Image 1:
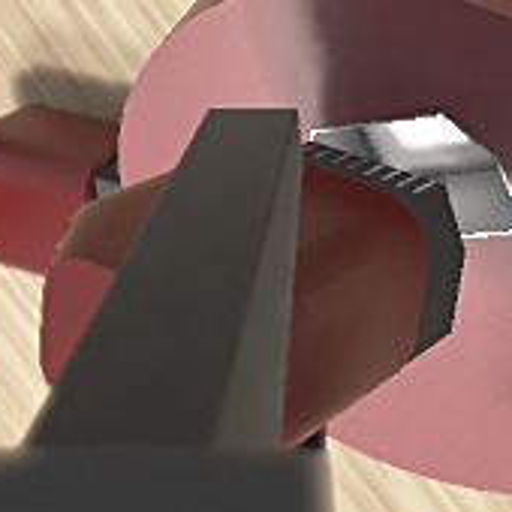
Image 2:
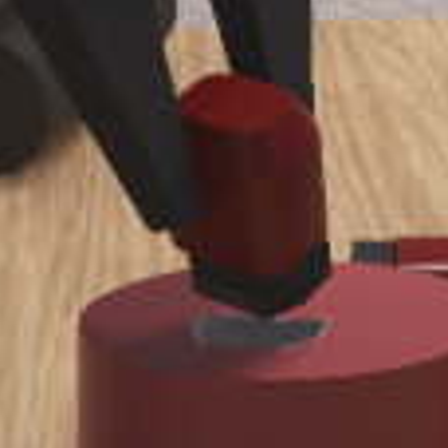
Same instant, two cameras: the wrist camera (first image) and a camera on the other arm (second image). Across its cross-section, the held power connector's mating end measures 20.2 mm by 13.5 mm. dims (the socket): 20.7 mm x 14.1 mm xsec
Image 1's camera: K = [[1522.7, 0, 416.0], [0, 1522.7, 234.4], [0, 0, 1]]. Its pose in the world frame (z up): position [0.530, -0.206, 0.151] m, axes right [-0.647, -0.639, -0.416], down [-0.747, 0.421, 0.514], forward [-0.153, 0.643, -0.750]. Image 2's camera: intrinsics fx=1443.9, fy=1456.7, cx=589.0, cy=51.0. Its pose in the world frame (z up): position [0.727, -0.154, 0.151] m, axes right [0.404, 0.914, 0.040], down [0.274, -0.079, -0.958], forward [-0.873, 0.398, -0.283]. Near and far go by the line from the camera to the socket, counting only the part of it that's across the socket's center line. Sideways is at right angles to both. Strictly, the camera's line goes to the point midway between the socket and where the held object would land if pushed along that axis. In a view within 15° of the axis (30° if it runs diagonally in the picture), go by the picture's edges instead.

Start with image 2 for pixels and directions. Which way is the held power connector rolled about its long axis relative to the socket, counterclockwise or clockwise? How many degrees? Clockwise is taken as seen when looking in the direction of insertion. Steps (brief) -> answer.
Across its leading end, its midline runs from x=204, y=264 to x=308, y=300
Matched to the socket, that would run from x=193, y=280 to x=318, y=284
So it's rolled about 23° clockwise
Answer: Clockwise, 23°

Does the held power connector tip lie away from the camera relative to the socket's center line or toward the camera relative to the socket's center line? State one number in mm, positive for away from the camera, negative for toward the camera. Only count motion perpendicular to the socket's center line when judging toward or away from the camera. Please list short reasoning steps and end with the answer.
Image 2: leading end at x=256, y=282, socket at x=257, y=330
Image 1: leading end at x=368, y=229, socket at x=406, y=182
Let g be the gap along the axis, d the offset away from image 2's camera, and s the offset to the right in image 2
s ≈ -0.3 mm
In image 2 it looks 7.7 mm out along the axis: 0.95 g + 0.3 d = 7.7
In image 1 it looks -0.9 mm across the axis (right is positive): 0.86 d - 0.51 s = -0.9
Solving: g = 8.5 mm, d = -1.2 mm
Answer: -1.2

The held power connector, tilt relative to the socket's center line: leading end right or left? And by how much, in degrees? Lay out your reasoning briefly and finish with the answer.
Leading end at x=256, y=282
30 mm back along its center line: x=236, y=128
If it were straight, that would be at x=258, y=97
The difference has a component of 21.0 px left
At about 6.61 px/mm, that's 21.0 / 6.61 = 3.2 mm
Its rear end leans asin(3.2 / 30) = 6° that way, so its leading end points right
Answer: Right, 6°

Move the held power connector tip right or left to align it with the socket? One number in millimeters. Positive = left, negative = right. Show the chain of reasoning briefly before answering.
Leading end at x=256, y=282, socket at x=257, y=330
Gap along the axis ≈ 8.4 mm
Pushed straight in, it lands at x=255, y=333
Its miss has a component of 1.9 px left
Scale that way ≈ 6.29 px/mm
Offset = 1.9 / 6.29 = 0.3 mm
Answer: -0.3

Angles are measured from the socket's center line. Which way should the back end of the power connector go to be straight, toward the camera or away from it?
Away from the camera, by 25°.

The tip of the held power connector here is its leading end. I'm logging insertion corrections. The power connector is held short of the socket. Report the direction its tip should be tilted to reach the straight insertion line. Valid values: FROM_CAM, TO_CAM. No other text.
TO_CAM
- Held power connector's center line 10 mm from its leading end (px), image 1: x=310, y=260
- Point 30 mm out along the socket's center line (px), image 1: x=276, y=411
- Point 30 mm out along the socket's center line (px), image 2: x=260, y=148
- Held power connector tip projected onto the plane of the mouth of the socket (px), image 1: x=401, y=172

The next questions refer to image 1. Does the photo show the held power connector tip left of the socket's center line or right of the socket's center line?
Left

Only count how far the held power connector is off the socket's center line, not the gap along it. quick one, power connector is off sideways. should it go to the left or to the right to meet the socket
to the right
